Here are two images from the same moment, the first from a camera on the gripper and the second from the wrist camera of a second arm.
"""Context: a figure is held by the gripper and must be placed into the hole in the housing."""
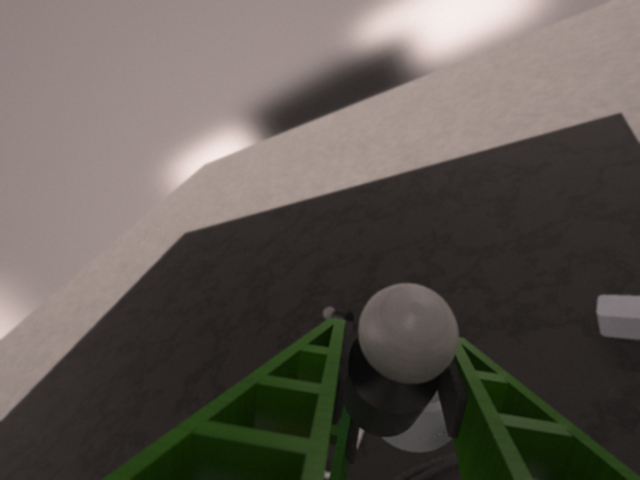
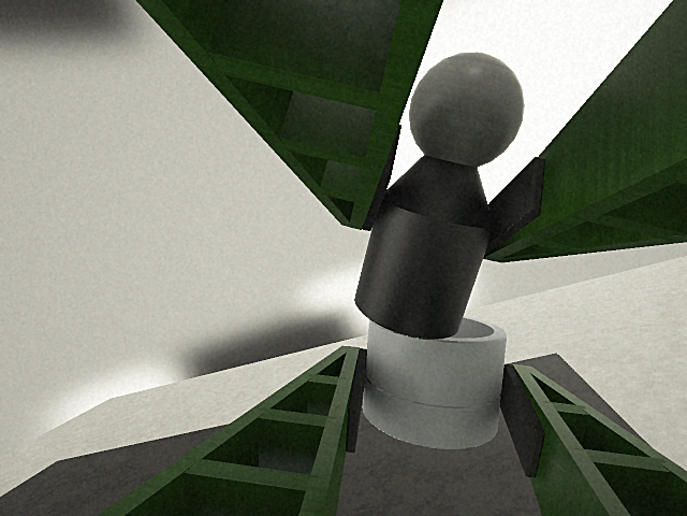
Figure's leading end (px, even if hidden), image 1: [381, 395]
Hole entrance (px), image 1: [414, 365]
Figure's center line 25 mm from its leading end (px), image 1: [394, 362]
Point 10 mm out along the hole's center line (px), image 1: [415, 346]
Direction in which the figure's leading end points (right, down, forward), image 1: [-0.01, 0.63, 0.78]
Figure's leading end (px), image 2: [405, 312]
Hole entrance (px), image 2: [436, 323]
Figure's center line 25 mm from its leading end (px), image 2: [438, 201]
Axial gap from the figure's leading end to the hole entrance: 4.9 mm
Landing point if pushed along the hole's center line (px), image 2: [403, 335]
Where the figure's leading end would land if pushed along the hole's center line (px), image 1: [381, 404]
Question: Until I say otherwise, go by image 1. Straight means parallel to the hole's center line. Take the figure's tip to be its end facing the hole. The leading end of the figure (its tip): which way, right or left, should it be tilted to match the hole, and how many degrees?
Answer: Right, 9°
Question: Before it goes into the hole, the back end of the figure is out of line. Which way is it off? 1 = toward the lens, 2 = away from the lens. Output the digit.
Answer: 1
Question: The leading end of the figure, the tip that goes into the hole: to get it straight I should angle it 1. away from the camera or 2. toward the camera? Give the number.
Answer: 2
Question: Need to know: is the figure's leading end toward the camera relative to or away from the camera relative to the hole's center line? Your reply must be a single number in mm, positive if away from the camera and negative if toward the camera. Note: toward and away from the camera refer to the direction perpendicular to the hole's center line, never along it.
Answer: -14.7
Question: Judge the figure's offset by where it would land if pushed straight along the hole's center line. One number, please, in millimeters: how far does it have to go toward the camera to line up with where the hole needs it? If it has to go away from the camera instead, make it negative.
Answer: -14.7 mm
